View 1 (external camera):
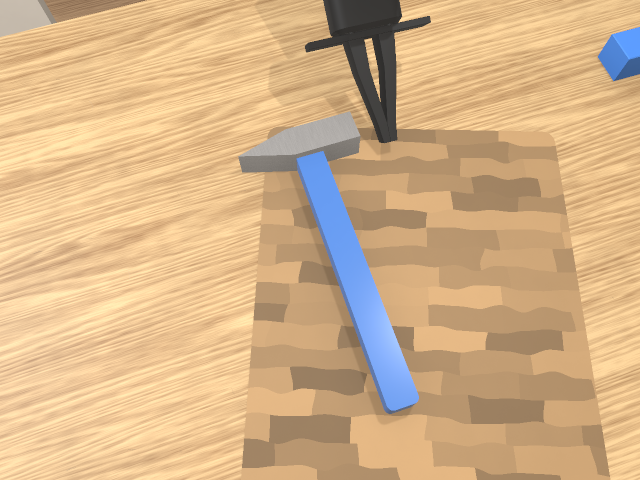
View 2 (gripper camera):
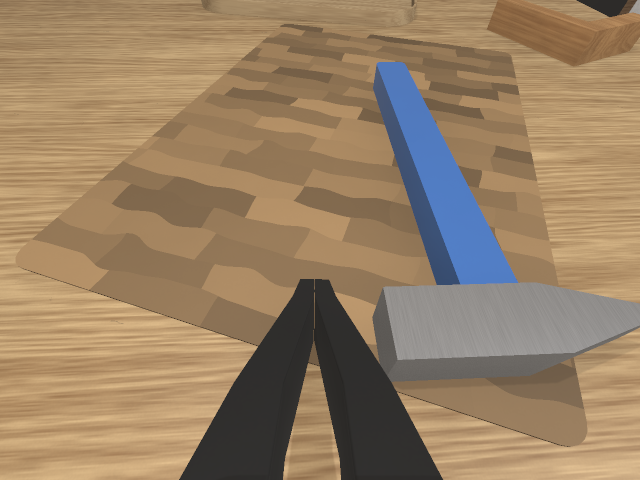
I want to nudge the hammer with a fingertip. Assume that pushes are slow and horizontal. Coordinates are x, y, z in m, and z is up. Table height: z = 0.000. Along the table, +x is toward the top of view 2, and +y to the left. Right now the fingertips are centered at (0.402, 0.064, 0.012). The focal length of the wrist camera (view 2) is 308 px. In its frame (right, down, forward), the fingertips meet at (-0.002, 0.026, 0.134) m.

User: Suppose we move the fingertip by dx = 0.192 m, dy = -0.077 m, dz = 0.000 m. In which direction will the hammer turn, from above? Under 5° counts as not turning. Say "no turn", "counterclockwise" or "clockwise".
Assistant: clockwise

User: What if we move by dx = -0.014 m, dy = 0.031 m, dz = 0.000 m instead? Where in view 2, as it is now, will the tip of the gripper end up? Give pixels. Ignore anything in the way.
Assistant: (236, 330)

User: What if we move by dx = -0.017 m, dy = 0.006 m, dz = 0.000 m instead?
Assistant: (299, 338)

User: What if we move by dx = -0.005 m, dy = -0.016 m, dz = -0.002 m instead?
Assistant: (350, 312)

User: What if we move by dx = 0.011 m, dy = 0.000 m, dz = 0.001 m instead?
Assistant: (314, 276)

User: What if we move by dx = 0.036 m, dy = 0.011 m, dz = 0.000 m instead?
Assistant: (292, 235)

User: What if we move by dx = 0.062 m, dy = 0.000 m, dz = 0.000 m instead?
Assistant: (315, 199)
